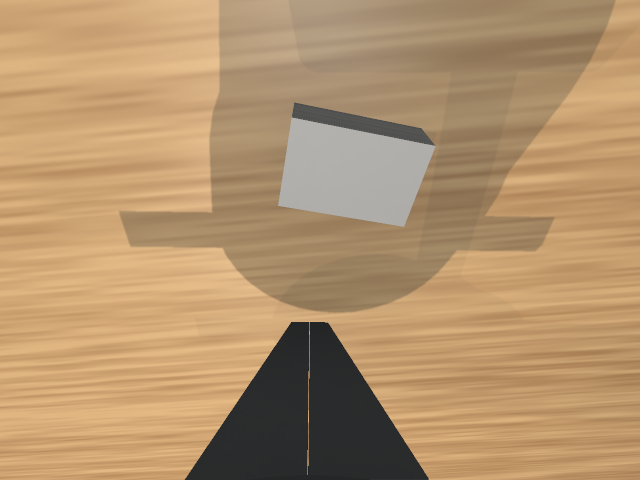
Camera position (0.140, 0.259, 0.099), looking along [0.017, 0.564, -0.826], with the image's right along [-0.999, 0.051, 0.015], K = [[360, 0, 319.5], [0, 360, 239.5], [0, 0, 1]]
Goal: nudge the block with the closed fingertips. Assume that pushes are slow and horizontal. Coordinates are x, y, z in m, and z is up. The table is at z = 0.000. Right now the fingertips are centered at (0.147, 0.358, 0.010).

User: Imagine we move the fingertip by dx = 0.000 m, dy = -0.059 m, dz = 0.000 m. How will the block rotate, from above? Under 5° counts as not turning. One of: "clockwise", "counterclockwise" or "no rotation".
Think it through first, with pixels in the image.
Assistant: The push goes from (309, 327) to (293, 176).
In the image, it goes mostly up.
The center of mass is at (350, 166). Projected to the push's height, it's at (351, 170).
The push's line passes left of the center of mass.
Pushing up, left of the center of mass, turns it clockwise.
Answer: clockwise
